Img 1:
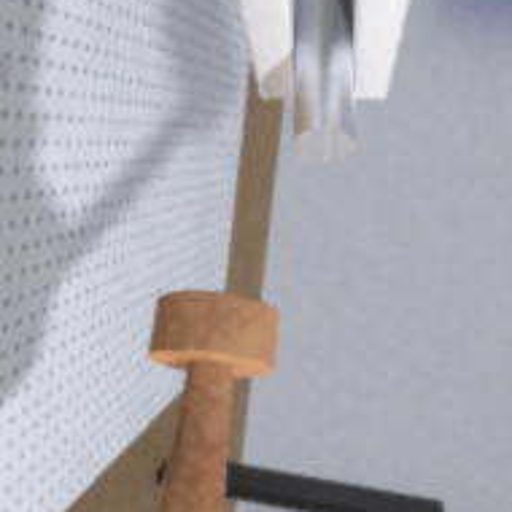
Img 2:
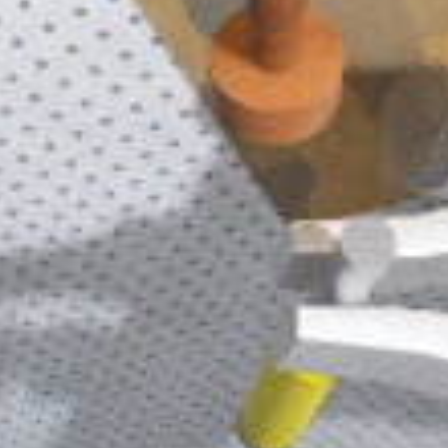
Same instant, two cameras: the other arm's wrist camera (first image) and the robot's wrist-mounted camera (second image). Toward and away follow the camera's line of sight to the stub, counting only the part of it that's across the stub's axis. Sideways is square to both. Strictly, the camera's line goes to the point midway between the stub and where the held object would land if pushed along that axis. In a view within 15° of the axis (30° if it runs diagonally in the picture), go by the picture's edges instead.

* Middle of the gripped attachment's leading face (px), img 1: (219, 307)
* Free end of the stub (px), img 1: (323, 146)
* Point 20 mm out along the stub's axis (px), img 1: (323, 280)
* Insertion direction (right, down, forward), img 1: [0.00, -0.89, 0.45]
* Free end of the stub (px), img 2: (368, 242)
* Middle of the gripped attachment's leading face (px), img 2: (274, 90)
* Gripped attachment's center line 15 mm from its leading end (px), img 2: (276, 22)
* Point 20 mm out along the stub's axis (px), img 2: (400, 184)
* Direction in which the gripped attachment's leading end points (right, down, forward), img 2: [0.01, 0.52, 0.86]
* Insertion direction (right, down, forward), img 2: [-0.11, 0.44, 0.89]
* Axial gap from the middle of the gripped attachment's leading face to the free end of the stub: 17.3 mm
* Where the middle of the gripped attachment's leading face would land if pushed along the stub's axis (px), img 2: (259, 148)
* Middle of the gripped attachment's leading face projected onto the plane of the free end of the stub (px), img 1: (226, 203)
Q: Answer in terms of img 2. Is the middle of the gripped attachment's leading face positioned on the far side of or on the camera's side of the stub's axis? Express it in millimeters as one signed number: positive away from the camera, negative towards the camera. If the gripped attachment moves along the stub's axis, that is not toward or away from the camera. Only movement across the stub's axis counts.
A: 7.7
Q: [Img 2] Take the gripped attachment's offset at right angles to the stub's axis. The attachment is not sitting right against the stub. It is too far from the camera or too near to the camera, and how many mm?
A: Too far from the camera, by 7.7 mm.
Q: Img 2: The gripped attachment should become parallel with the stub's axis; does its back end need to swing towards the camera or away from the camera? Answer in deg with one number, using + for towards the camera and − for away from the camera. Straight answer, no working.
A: 2
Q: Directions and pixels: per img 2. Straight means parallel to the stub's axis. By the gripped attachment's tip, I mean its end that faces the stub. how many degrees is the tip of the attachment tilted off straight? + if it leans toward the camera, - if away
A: +2°
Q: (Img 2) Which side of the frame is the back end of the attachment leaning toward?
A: Left
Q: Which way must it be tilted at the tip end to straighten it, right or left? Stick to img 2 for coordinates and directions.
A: left
